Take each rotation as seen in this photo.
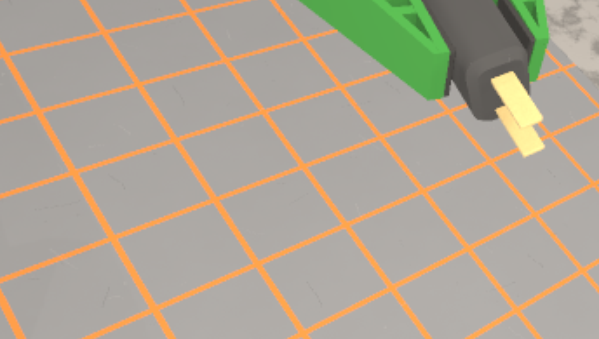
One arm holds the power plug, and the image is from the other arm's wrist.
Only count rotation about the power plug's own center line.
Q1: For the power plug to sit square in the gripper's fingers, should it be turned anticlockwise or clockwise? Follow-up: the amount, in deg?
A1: 16° clockwise

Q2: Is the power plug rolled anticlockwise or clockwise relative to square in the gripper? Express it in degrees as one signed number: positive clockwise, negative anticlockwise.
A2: -16

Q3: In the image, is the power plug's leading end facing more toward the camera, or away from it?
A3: Toward
